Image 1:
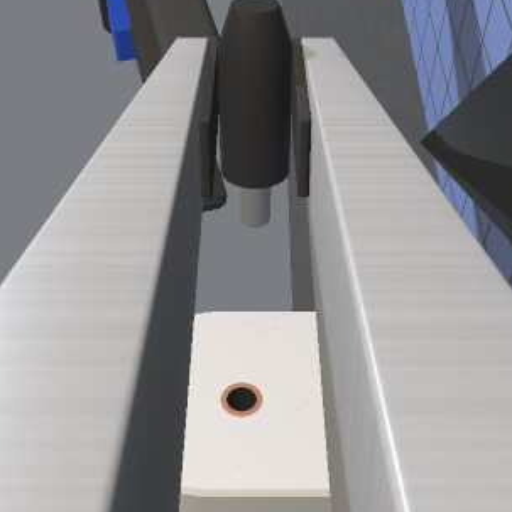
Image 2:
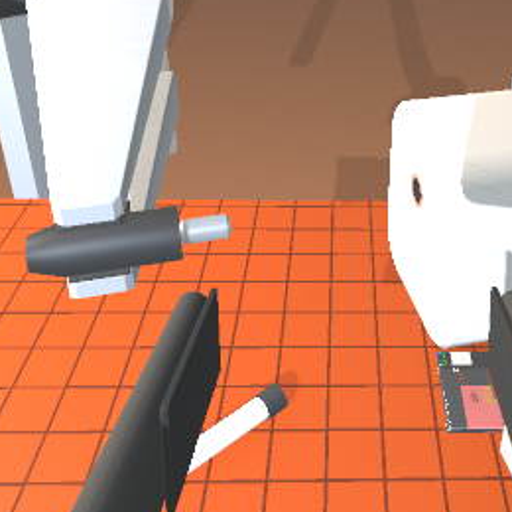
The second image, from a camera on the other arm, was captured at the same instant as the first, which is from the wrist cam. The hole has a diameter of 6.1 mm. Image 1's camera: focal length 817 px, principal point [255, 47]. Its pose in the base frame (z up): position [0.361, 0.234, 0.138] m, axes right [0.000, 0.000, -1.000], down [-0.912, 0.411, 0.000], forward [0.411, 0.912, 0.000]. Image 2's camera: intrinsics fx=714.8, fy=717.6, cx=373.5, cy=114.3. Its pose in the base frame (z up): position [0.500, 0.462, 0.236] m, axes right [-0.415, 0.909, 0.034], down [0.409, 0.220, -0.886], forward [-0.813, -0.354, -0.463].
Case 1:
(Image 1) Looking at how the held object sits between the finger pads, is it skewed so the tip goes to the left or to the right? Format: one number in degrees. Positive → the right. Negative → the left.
0
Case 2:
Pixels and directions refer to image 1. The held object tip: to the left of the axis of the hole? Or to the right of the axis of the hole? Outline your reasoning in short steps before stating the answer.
Tip at [255, 221], hole at [241, 399]
Gap along the axis ≈ 44.5 mm
Pushed straight in, it lands at [255, 401]
Its miss has a component of 13.4 px to the right
Scale that way ≈ 4.96 px/mm
Offset = 13.4 / 4.96 = 2.7 mm
Answer: Right
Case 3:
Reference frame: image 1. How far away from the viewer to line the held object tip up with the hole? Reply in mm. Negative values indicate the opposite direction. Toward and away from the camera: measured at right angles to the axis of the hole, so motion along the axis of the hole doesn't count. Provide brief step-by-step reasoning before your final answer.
Image 1: tip at [255, 221], hole at [241, 399]
Image 2: tip at [230, 225], hole at [416, 190]
Let g be the gap along the axis, d the offset away from image 1's camera, and s the offset to the right in image 1
s ≈ 2.7 mm
In image 1 it looks 29.3 mm out along the axis: 0.67 g + 0.74 d - 0.01 s = 29.3
In image 2 it looks 42.9 mm out along the axis: 0.95 g - 0.26 d + 0.18 s = 42.9
Solving: g = 44.5 mm, d = -0.6 mm
Answer: 0.6
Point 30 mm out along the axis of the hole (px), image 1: [240, 282]
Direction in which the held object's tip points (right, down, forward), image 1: [0.00, 0.91, 0.42]
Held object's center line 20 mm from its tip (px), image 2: [137, 238]
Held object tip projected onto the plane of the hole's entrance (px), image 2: [415, 198]
